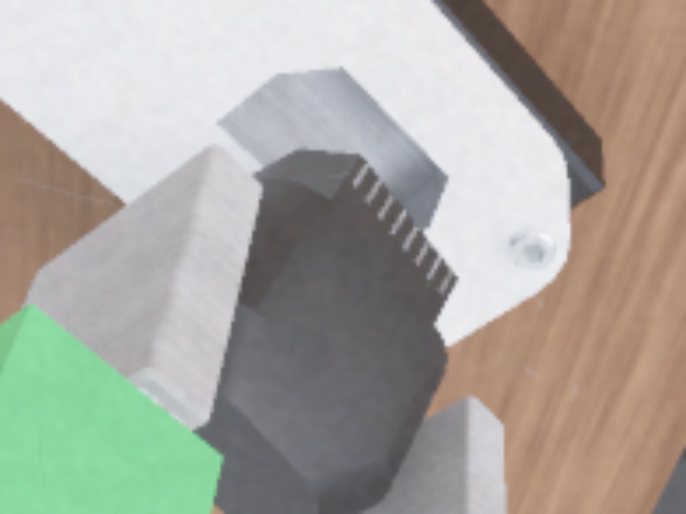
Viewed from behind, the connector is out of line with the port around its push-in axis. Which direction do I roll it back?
Counterclockwise
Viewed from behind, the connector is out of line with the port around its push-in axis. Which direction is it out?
Clockwise
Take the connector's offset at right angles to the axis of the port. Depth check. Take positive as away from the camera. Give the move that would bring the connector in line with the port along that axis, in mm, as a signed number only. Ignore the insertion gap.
-2
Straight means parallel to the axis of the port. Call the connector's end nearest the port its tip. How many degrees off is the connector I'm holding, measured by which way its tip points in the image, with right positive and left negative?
15°
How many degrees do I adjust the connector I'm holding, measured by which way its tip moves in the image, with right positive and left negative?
-15°
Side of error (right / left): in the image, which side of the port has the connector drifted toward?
Right
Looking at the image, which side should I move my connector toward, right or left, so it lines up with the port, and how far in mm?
Left, 3 mm
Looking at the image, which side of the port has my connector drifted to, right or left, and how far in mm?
Right, 3 mm
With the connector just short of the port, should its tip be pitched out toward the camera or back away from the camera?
Back away from the camera
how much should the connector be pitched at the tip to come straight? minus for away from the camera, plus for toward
-5°
